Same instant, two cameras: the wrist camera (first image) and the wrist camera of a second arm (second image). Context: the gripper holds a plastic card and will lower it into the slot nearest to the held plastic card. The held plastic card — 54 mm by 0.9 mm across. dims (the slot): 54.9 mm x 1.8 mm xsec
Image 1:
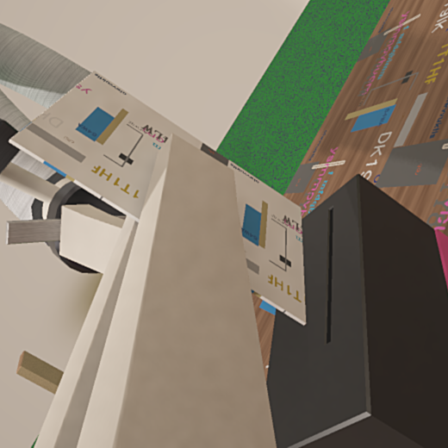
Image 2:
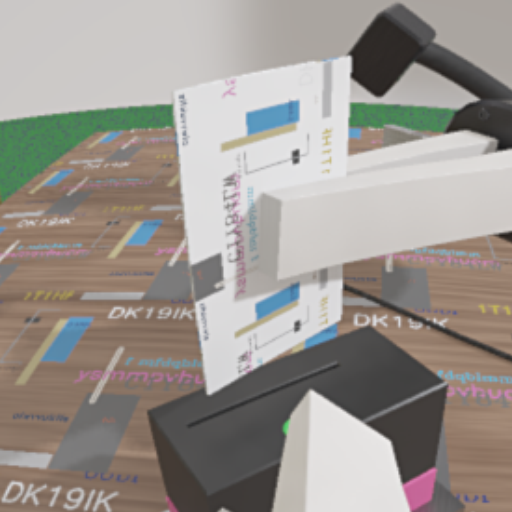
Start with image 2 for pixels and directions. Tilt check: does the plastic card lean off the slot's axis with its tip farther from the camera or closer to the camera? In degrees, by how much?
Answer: Farther, 3°
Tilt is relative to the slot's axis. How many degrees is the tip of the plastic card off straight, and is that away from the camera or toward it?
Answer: 3°, away from the camera
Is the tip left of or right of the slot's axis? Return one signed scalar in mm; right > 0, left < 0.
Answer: 4.2
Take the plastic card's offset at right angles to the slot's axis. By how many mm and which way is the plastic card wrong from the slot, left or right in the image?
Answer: 4.2 mm right
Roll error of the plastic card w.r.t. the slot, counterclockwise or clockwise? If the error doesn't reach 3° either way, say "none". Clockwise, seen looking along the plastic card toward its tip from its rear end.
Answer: Counterclockwise
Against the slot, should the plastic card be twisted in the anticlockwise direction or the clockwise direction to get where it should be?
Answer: clockwise
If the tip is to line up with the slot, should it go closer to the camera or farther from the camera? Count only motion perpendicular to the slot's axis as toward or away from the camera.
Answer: Closer
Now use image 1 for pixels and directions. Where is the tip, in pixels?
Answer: (302, 257)
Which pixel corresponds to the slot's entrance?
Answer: (329, 265)
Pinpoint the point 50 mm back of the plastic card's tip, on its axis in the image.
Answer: (166, 169)
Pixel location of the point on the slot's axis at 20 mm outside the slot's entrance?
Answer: (280, 232)
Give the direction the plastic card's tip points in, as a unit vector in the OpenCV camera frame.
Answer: [0.82, 0.56, 0.15]
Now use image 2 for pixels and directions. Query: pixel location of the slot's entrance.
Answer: (267, 392)
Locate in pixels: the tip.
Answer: (278, 354)
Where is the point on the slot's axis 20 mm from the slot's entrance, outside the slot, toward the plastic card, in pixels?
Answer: (263, 339)
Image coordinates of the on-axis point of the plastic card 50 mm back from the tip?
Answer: (272, 203)
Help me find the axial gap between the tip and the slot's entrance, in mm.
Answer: 11.7 mm
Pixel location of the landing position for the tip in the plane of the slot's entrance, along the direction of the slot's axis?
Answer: (279, 384)
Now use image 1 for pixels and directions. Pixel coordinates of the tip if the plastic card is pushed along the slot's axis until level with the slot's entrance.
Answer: (331, 276)
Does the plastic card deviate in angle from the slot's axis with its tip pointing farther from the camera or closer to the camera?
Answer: Closer
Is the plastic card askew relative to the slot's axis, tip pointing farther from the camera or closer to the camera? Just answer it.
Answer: Closer
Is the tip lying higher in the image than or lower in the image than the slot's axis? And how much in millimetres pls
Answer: Lower, 2.6 mm
